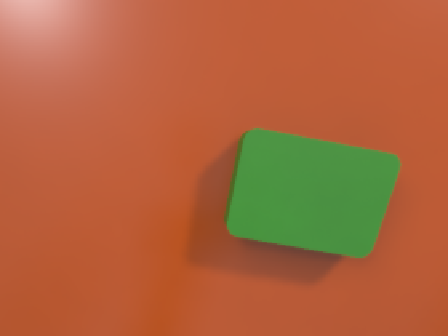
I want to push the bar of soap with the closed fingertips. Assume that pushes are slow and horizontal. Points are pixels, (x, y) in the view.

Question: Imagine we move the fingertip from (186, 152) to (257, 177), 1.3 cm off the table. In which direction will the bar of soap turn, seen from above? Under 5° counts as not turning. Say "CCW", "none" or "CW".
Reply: none
